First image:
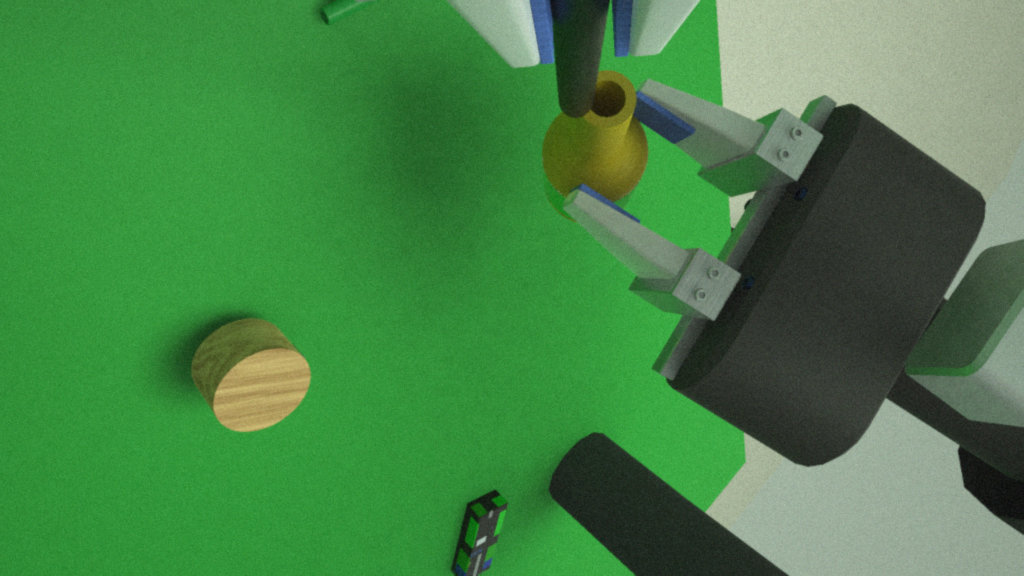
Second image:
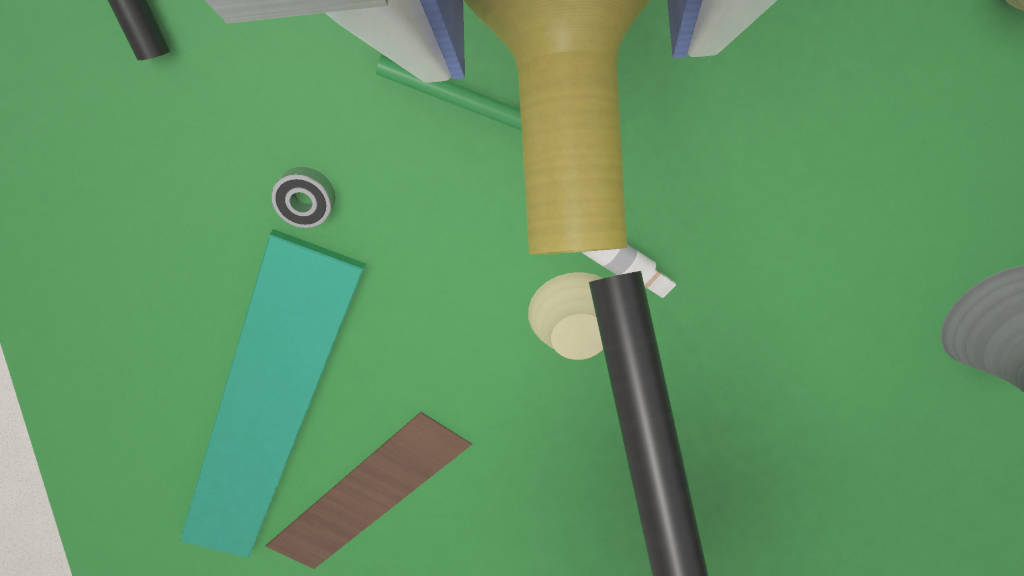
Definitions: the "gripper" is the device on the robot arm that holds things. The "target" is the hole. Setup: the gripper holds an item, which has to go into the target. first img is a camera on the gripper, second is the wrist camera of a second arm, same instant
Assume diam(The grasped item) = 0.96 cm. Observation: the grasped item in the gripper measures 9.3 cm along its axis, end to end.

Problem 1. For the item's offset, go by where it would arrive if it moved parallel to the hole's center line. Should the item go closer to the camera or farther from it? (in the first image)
Farther
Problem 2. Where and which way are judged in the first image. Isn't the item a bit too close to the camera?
Yes
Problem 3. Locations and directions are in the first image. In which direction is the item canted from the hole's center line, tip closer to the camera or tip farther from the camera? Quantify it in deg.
Farther, 9°
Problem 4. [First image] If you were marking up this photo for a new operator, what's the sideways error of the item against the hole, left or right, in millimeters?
Left, 8.3 mm
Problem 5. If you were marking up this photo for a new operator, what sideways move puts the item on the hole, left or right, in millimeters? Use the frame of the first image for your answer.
Right, 8.3 mm
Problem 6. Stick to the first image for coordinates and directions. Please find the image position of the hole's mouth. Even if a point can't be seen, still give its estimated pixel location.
(606, 98)
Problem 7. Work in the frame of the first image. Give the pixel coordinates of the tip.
(576, 100)
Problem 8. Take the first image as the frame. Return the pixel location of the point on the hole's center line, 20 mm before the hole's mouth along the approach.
(613, 68)
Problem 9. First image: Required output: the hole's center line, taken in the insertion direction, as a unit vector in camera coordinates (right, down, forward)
[0.06, 0.08, 0.99]
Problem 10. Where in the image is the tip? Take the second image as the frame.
(614, 276)
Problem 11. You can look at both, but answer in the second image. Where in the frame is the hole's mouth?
(577, 251)
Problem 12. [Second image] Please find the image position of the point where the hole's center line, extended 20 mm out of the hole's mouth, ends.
(584, 367)
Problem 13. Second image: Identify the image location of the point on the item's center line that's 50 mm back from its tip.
(675, 553)
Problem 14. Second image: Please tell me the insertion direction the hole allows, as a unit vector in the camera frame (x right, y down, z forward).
[-0.06, -1.00, -0.03]
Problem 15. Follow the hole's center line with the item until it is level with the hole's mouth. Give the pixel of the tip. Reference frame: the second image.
(613, 249)
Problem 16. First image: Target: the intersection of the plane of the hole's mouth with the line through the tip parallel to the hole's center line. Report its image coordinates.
(575, 106)
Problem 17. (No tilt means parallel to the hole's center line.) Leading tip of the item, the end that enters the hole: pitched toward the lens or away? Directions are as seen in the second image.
Away
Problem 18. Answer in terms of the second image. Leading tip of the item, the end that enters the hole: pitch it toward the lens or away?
Toward the lens
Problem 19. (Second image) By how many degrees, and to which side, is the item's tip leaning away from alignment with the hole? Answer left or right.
9 degrees, left
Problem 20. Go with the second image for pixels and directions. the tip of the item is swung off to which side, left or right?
left
